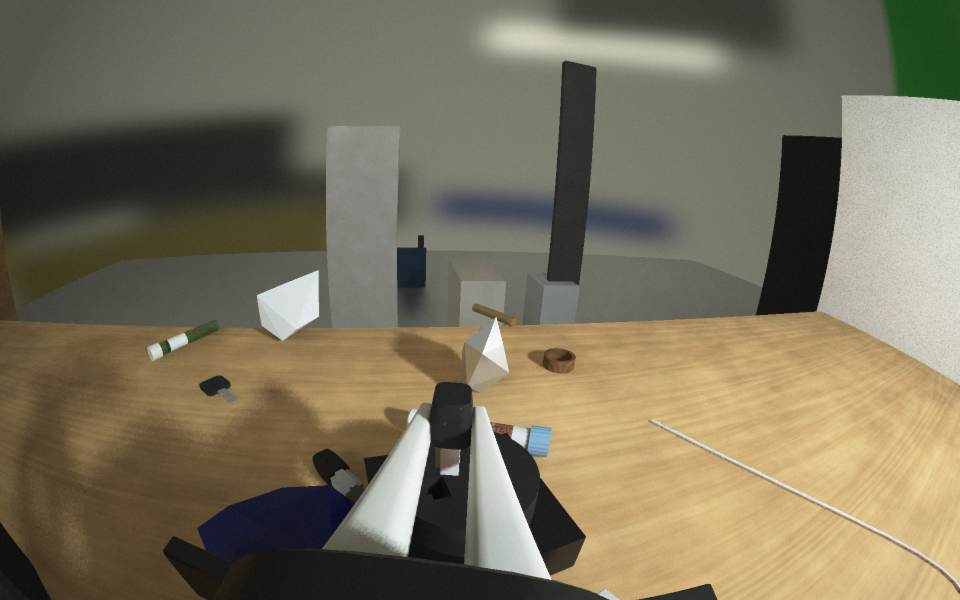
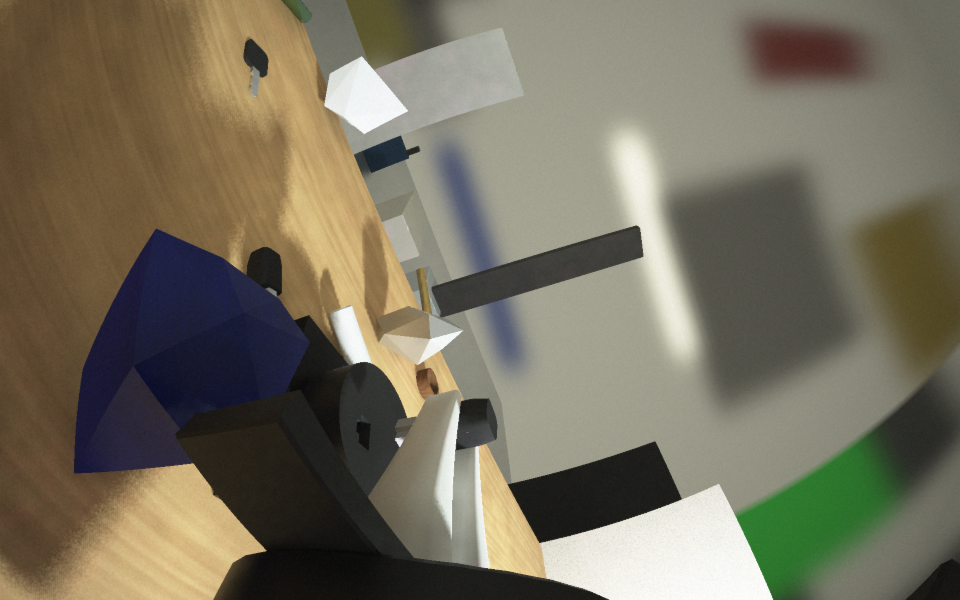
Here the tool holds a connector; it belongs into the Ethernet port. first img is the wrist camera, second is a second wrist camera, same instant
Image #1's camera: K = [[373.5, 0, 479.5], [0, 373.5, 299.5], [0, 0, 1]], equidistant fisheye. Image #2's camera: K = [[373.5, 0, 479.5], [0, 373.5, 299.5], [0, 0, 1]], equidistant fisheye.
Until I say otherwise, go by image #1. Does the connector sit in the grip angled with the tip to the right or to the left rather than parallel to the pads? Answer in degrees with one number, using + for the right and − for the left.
-1
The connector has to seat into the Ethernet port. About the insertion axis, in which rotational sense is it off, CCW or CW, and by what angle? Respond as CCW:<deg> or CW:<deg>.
CW:23
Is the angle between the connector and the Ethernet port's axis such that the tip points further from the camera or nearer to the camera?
further
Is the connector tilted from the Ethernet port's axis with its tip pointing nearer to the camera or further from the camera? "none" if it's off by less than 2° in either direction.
further
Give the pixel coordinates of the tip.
[450, 464]
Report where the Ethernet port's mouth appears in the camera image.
[438, 487]
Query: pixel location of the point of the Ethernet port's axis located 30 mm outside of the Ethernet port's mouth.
[437, 430]
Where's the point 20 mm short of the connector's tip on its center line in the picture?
[451, 425]
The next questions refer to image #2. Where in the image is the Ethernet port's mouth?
[364, 432]
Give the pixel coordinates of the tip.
[401, 435]
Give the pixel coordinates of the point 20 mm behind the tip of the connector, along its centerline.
[453, 426]
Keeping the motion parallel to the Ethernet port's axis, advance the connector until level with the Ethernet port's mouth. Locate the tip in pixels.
[370, 441]
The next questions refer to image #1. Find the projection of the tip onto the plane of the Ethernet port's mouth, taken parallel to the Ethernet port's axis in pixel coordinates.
[450, 487]
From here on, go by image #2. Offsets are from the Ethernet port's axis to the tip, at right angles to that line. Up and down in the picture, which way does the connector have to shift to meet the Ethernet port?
Up
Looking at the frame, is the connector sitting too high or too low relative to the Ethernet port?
Too low
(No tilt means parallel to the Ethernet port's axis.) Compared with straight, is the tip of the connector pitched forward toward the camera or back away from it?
The tip is pitched back away from the camera.
